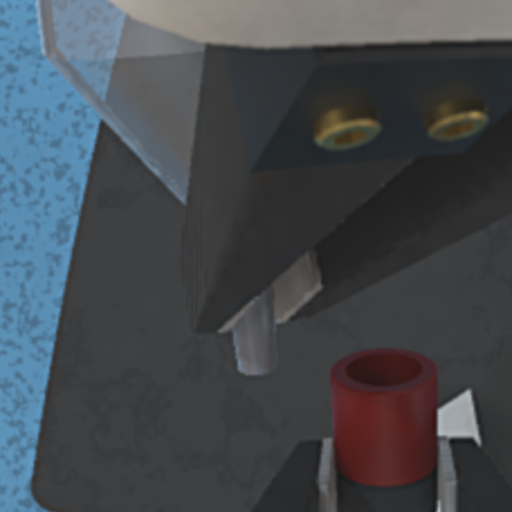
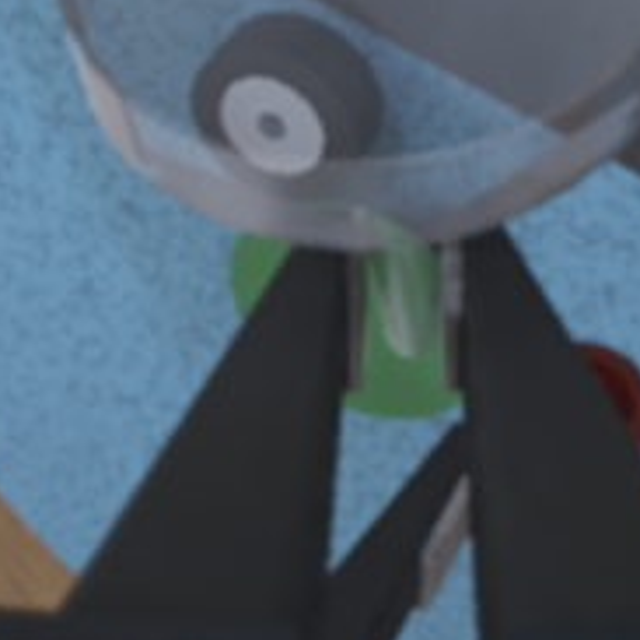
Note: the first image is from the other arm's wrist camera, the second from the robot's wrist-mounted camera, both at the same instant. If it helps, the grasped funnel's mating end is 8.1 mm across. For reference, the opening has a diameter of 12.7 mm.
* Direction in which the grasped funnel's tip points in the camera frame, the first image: [0.06, 0.94, 0.34]
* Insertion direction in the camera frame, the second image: [0.03, 0.73, 0.68]
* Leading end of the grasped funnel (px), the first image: (258, 366)
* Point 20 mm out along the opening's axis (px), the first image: (380, 253)
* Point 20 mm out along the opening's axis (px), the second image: (590, 308)
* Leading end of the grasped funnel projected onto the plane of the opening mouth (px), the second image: (414, 335)
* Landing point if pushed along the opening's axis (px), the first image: (258, 369)

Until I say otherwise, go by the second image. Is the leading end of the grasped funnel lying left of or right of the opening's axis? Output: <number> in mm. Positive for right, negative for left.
-19.0
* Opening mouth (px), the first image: (383, 369)

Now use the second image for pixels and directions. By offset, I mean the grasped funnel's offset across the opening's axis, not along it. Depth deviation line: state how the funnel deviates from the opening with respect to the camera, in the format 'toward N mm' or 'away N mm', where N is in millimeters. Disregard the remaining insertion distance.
away 8.4 mm

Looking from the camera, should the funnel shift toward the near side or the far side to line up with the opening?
Near side
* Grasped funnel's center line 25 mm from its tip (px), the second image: (400, 204)
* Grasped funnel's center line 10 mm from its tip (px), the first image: (251, 311)
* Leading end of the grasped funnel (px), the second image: (414, 333)

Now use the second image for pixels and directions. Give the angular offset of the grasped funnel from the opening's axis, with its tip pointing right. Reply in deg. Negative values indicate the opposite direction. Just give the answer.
2

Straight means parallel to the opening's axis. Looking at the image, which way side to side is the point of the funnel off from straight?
Right
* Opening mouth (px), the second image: (578, 403)

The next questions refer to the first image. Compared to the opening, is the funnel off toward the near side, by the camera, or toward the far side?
Toward the far side, 2.6 mm.

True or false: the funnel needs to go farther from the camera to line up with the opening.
False
